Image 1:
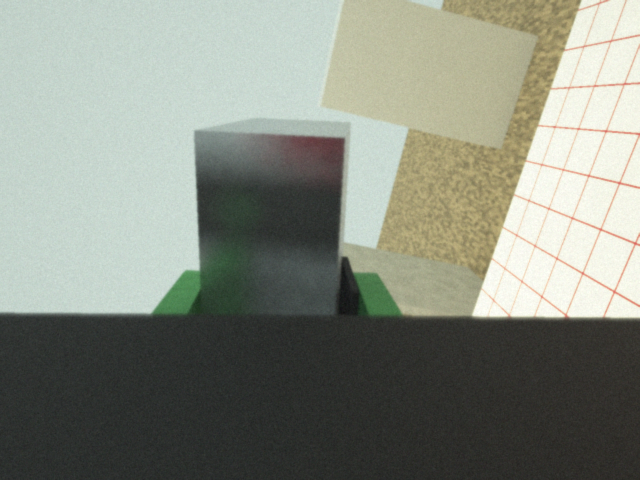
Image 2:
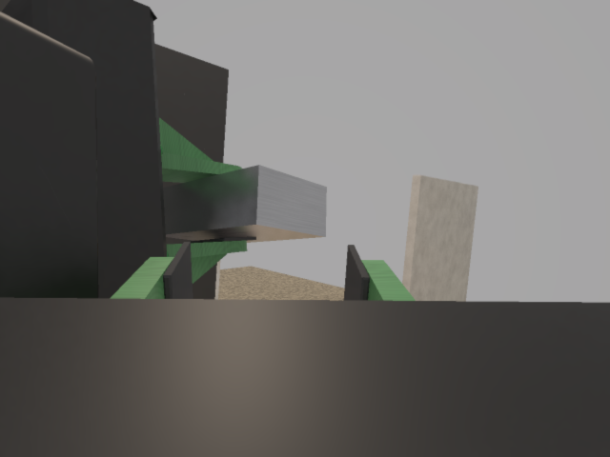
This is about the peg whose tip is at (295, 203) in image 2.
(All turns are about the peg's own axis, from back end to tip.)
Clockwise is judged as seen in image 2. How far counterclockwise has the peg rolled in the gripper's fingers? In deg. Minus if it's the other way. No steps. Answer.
-8

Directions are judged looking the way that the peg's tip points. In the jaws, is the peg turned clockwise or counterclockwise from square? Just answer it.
counterclockwise
